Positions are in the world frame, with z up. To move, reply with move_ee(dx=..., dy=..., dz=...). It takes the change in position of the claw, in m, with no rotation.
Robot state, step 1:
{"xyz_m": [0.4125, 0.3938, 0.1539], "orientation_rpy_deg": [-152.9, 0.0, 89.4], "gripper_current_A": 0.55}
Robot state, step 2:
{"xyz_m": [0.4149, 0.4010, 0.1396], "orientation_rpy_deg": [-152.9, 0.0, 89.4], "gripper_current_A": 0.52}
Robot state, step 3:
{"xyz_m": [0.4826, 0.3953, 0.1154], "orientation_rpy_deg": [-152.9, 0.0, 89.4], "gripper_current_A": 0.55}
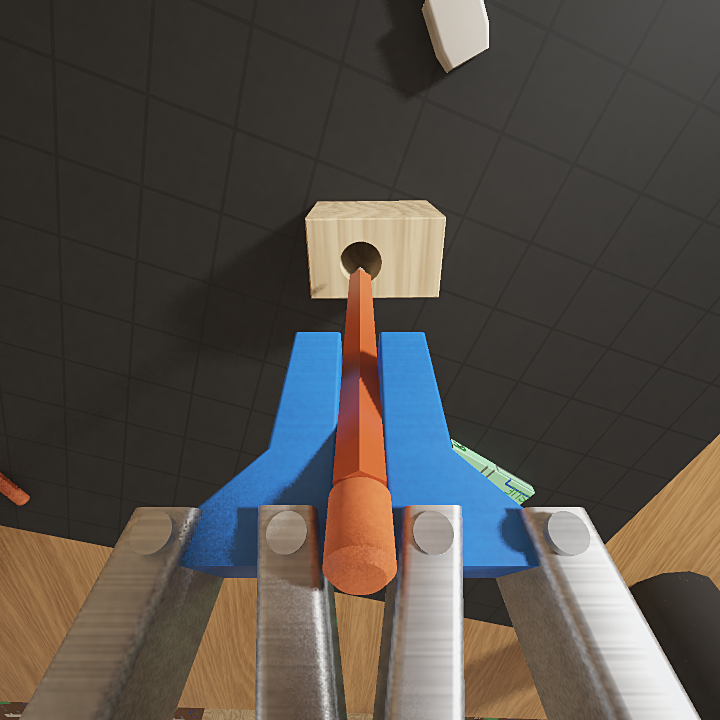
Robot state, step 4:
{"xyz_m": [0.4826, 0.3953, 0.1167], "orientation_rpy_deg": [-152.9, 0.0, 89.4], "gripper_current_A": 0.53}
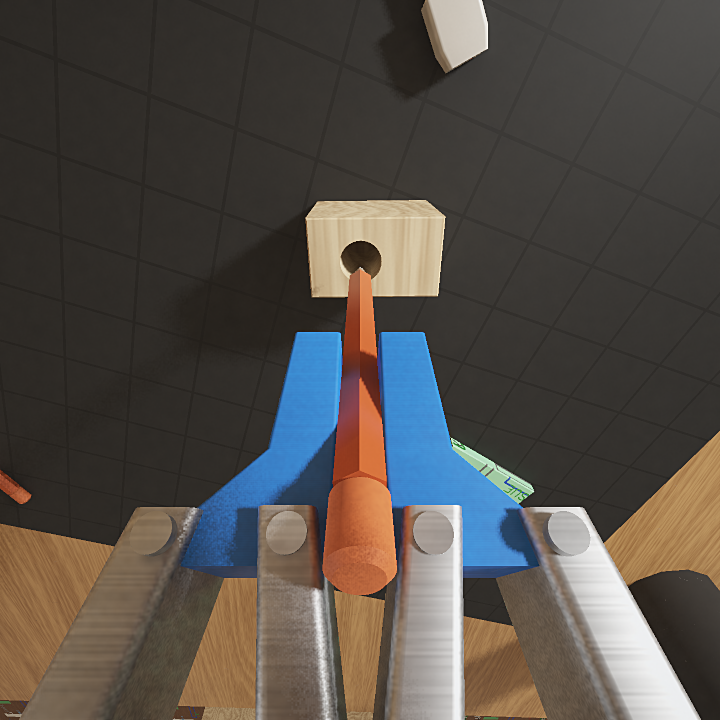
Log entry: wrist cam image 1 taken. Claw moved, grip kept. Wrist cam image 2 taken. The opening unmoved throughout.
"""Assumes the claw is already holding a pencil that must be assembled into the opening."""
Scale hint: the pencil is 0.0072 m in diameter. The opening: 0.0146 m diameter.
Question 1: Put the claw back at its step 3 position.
move_ee(dx=0.0000, dy=0.0000, dz=-0.0013)
